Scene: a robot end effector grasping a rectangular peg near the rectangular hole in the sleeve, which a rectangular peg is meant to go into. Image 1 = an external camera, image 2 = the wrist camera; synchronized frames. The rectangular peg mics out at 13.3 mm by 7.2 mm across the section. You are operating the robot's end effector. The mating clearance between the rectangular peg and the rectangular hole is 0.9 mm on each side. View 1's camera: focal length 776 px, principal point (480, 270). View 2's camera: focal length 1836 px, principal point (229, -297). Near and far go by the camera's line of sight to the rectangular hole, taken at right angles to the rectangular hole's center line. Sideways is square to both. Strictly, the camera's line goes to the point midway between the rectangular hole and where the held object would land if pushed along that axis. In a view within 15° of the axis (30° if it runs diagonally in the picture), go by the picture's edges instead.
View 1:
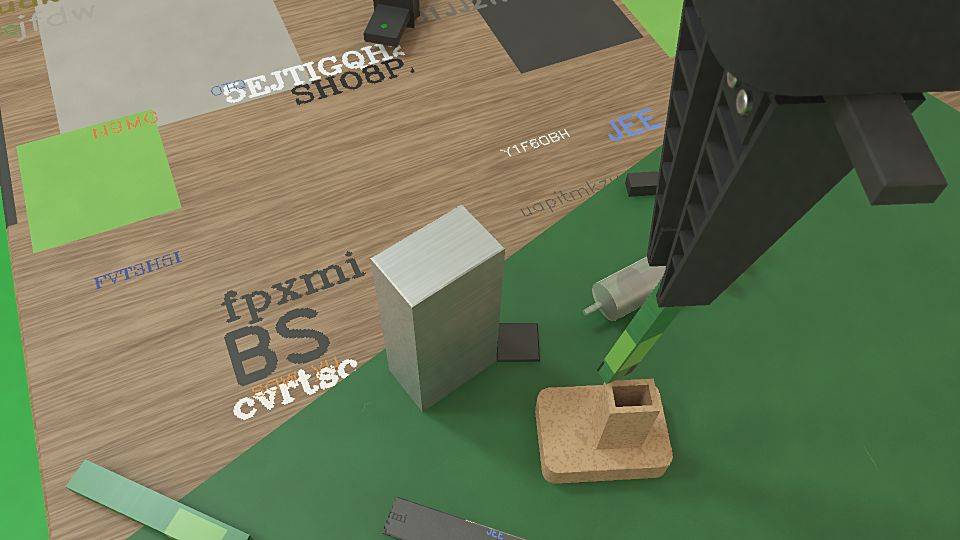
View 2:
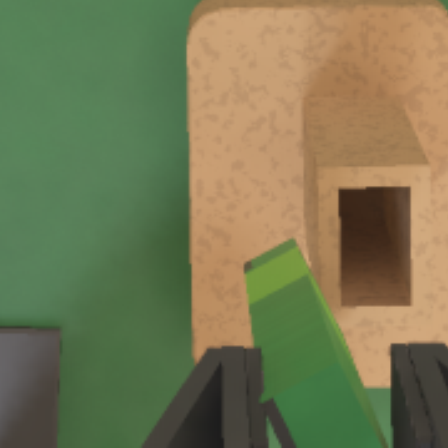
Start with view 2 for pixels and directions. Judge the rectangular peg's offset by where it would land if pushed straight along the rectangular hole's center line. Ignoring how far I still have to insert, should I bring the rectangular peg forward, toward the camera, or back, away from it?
I should bring it forward.

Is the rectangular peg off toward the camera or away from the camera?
away from the camera

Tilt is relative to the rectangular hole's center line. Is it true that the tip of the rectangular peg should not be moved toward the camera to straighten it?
No

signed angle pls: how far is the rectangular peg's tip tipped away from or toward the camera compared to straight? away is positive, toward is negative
+10°

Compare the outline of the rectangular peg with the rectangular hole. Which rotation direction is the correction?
Clockwise

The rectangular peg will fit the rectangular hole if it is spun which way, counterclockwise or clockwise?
clockwise

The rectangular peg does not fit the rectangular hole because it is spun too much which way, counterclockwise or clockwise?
counterclockwise

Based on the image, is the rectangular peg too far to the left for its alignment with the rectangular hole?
Yes

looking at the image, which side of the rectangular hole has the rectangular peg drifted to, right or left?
left

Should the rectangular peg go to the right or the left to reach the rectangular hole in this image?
The right

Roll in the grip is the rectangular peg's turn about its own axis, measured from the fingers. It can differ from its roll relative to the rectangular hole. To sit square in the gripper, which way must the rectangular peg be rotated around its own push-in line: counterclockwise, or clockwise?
It must be rotated clockwise, by 26 degrees.

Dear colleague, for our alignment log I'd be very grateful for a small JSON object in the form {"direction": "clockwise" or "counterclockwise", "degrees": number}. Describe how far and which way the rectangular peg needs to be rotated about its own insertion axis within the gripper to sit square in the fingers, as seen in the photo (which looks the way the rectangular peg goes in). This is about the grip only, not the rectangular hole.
{"direction": "clockwise", "degrees": 26}
